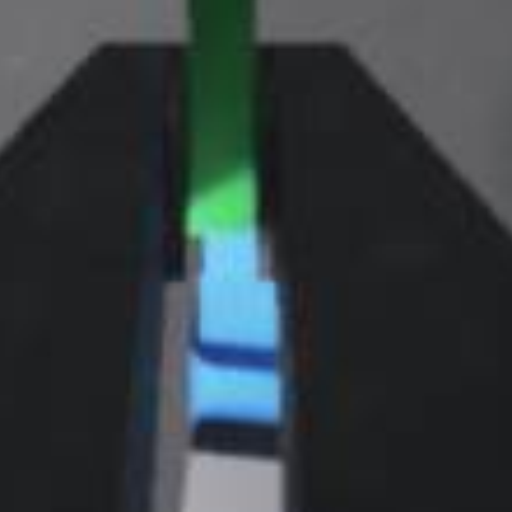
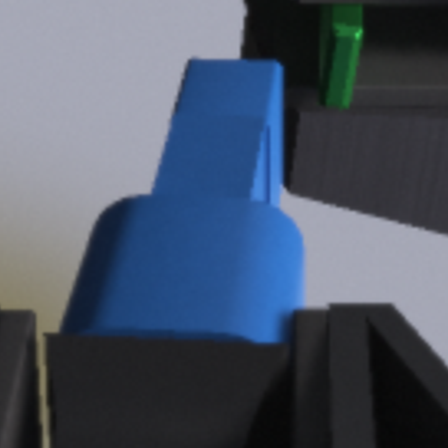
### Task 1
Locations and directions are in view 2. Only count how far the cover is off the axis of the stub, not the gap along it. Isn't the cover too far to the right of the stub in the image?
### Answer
No
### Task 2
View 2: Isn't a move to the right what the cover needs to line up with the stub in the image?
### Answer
Yes
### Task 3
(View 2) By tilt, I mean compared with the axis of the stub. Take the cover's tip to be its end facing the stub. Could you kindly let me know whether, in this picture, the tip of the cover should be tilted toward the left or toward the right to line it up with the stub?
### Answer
The tip should be tilted toward the left.
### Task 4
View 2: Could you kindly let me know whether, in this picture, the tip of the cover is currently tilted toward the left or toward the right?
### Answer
The tip is tilted toward the right.
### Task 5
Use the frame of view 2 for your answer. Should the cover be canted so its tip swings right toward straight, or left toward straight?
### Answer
Left
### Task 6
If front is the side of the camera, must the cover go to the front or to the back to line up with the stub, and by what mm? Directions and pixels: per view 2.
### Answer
To the front, 3.4 mm.
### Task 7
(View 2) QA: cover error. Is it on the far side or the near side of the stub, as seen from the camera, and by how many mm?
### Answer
Far side, 3.4 mm
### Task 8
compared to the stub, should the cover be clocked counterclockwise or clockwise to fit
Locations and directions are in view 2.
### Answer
clockwise
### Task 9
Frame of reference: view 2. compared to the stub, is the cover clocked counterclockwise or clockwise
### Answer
counterclockwise
